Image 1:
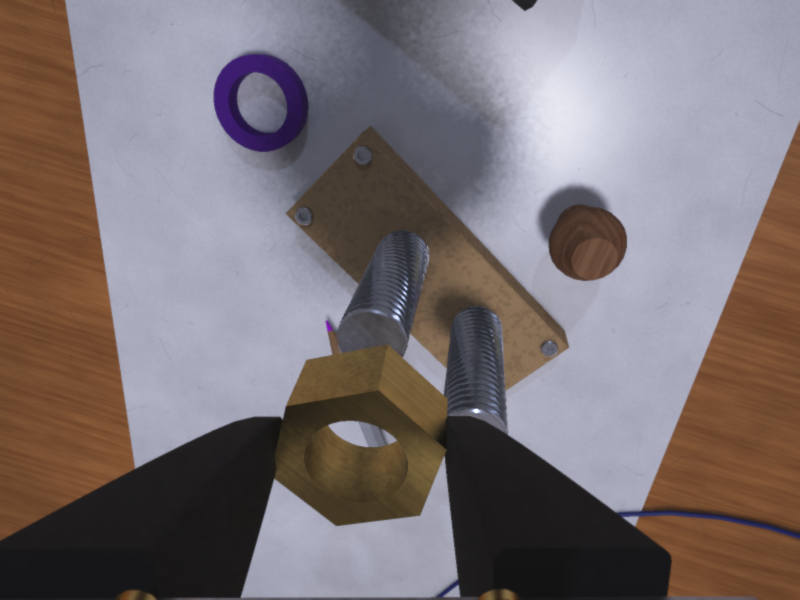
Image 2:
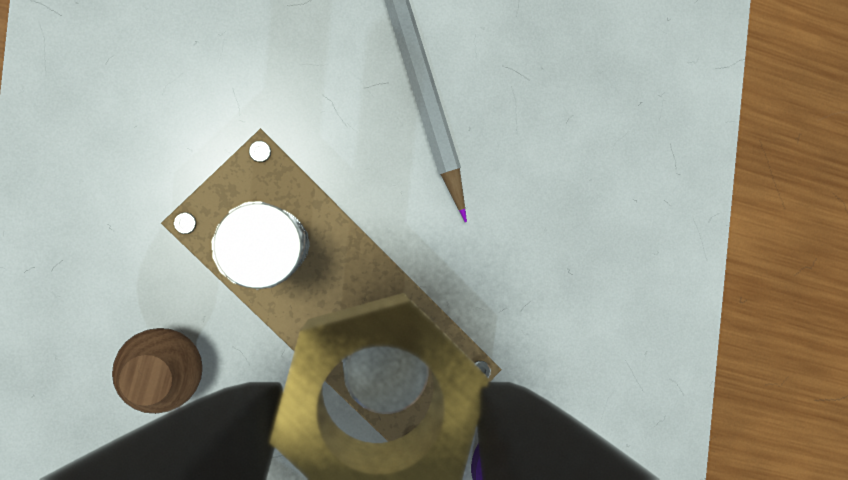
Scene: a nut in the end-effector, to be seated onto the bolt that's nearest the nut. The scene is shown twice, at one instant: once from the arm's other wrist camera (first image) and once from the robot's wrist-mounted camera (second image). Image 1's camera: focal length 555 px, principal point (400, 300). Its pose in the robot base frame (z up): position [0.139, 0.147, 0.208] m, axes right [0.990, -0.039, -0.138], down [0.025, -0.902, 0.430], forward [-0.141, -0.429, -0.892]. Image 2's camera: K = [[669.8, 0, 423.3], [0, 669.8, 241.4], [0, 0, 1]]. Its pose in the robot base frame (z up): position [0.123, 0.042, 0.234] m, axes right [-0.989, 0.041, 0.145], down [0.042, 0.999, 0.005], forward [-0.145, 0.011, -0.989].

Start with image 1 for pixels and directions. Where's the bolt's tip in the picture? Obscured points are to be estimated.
(370, 342)
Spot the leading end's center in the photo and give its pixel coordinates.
(367, 410)
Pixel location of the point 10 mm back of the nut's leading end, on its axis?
(360, 440)
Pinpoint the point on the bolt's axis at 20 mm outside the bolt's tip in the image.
(354, 384)
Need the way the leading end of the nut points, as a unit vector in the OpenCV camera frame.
[0.09, -0.44, 0.90]
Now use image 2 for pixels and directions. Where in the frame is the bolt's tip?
(387, 372)
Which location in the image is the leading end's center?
(378, 387)
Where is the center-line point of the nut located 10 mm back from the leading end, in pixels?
(379, 400)
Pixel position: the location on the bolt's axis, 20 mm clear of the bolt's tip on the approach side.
(396, 392)
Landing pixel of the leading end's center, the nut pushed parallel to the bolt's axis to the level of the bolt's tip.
(369, 362)
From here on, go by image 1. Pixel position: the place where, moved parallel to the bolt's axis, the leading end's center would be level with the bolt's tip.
(386, 351)
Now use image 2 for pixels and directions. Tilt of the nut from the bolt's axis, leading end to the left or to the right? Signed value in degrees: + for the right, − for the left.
3
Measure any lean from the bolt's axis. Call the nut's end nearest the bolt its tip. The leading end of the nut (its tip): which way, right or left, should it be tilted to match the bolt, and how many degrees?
Left, 3°
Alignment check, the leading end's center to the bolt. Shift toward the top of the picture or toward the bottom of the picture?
down
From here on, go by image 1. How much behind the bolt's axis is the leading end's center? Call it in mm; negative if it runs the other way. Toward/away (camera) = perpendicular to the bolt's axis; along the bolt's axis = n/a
1.2
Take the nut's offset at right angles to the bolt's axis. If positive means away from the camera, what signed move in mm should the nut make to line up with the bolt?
-1.2 mm
